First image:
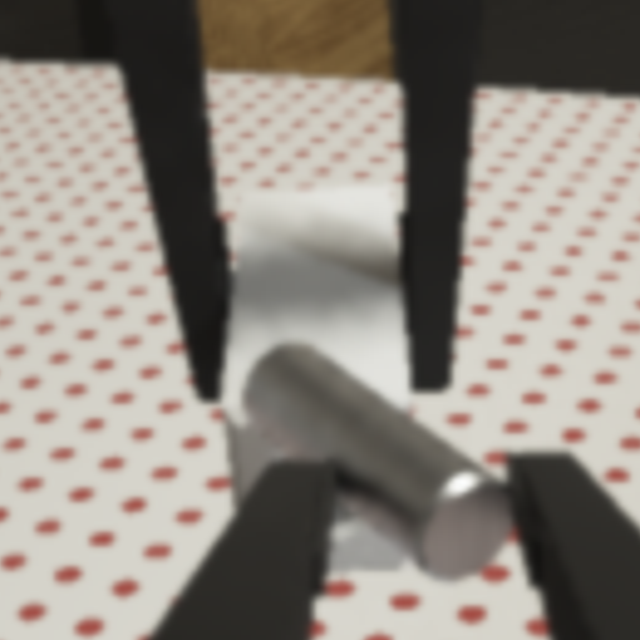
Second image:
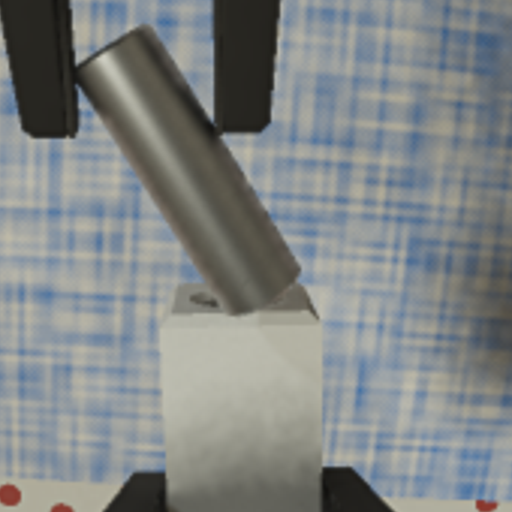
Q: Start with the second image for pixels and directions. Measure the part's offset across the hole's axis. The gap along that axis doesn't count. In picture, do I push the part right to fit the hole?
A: No
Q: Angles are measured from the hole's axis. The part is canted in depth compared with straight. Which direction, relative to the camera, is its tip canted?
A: Away from the camera
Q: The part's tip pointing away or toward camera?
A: away
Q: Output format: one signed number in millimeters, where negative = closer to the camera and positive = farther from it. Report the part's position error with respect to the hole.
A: -17.2
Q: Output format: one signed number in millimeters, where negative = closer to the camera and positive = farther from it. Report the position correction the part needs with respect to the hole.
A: 17.2
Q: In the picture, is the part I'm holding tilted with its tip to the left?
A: No
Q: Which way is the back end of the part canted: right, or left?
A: It's canted left.
